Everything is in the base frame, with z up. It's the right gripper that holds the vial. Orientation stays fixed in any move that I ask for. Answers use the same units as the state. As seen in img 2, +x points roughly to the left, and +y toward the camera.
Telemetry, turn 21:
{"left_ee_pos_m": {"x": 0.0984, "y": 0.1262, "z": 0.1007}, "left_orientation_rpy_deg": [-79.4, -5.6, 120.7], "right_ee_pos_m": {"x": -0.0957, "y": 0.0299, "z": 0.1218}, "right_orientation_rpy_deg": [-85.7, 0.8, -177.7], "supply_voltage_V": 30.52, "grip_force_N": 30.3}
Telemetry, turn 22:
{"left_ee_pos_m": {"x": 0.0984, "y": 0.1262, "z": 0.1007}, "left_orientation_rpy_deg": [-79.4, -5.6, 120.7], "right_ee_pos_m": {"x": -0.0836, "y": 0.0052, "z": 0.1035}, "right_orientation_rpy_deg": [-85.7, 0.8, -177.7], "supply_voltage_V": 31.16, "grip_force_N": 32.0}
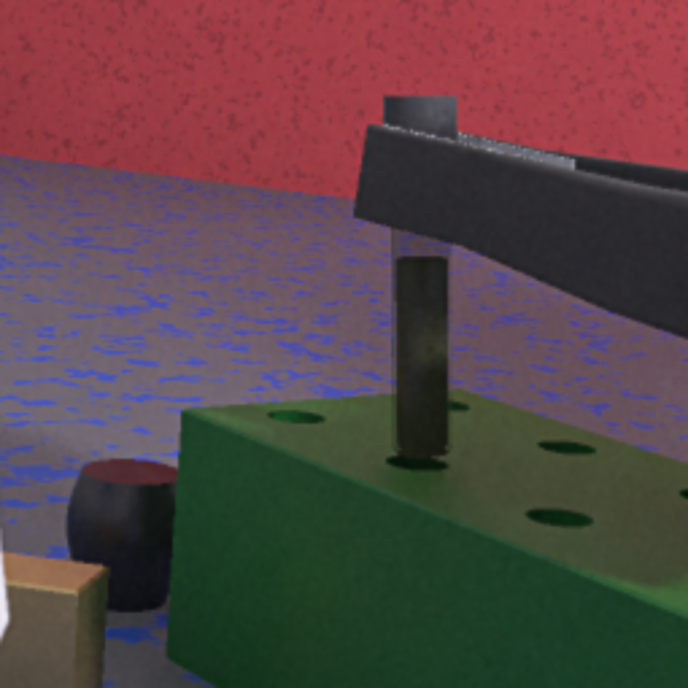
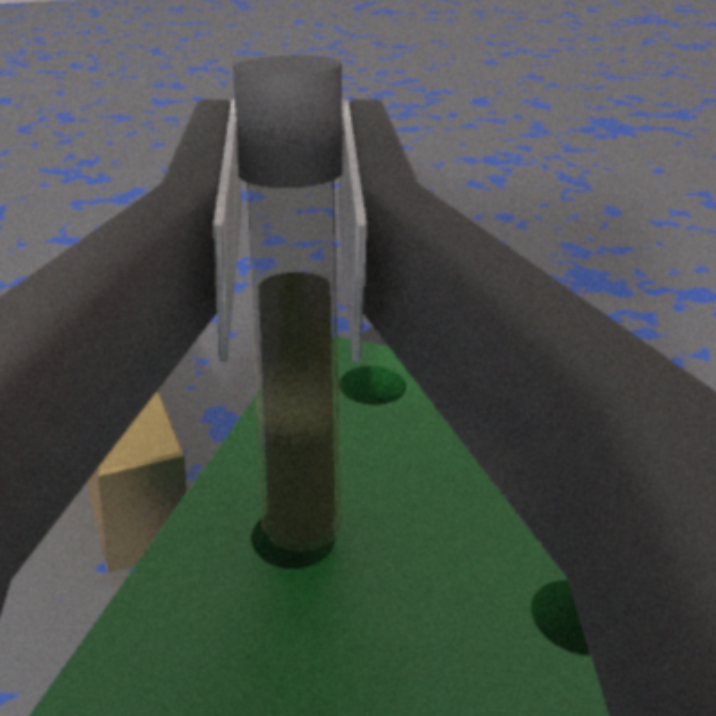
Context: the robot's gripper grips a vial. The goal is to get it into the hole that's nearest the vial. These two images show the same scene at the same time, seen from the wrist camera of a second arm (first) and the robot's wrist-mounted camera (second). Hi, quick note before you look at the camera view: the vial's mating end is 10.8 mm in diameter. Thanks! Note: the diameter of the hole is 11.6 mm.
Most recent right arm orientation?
[-85.7, 0.8, -177.7]
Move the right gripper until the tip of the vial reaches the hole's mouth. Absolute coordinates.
{"x": -0.0824, "y": 0.0051, "z": 0.1017}
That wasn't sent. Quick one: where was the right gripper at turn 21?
{"x": -0.0957, "y": 0.0299, "z": 0.1218}
